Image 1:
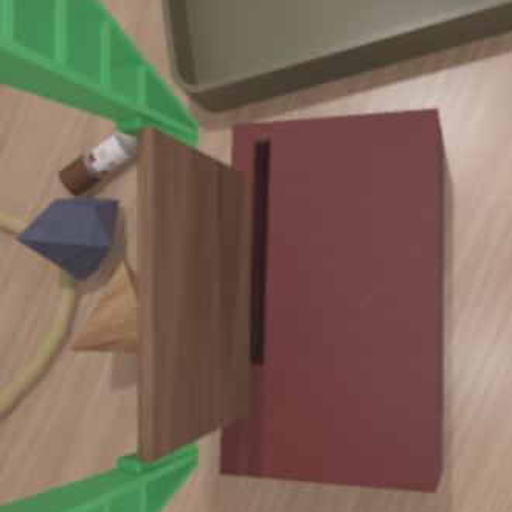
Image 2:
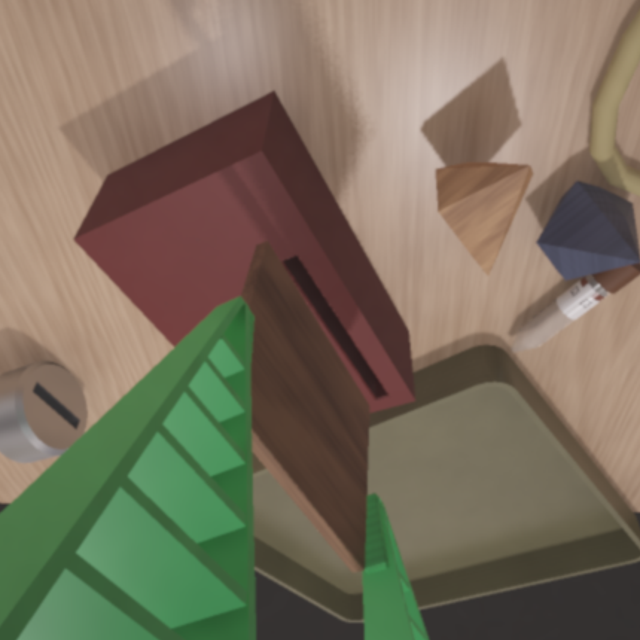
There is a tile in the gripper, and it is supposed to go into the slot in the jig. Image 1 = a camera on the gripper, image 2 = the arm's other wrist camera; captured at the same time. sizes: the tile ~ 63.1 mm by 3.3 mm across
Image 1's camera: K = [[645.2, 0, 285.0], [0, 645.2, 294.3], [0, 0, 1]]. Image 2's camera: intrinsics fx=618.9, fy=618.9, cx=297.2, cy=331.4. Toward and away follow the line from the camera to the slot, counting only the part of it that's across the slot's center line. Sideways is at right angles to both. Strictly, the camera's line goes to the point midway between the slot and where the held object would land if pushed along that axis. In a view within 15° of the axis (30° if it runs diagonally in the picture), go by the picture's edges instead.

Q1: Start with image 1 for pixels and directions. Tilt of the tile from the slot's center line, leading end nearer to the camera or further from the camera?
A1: further
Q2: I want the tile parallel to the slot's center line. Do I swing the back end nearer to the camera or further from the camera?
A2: further
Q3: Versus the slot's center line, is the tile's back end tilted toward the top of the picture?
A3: no
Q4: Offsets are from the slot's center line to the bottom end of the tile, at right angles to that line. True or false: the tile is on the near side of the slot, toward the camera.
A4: True
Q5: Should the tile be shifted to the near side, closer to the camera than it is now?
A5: No
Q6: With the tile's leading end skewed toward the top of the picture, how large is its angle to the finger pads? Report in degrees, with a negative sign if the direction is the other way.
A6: 0
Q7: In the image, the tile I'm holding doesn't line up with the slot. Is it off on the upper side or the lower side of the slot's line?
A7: lower
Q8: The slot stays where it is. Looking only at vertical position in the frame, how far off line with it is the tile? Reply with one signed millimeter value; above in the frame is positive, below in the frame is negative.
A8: -12.6 mm
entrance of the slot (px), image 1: (258, 251)
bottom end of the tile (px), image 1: (243, 294)
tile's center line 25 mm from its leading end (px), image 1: (205, 294)
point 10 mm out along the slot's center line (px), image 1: (246, 245)
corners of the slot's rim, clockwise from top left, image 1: (254, 142), (269, 141), (262, 365), (247, 364)
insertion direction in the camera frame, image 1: [0.29, 0.10, 0.95]
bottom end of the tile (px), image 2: (318, 332)
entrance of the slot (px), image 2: (340, 335)
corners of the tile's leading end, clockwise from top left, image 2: (256, 244), (267, 240), (370, 405), (359, 408)
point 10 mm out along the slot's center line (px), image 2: (340, 360)
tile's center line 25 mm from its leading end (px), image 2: (309, 398)
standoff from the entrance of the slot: 10.9 mm
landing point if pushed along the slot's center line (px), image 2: (320, 305)
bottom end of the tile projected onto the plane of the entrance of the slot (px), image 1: (257, 298)
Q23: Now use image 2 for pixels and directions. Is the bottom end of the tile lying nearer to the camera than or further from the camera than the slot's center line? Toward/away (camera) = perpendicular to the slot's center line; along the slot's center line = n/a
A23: nearer
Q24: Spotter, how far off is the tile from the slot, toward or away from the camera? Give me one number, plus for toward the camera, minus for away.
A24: +11.9 mm
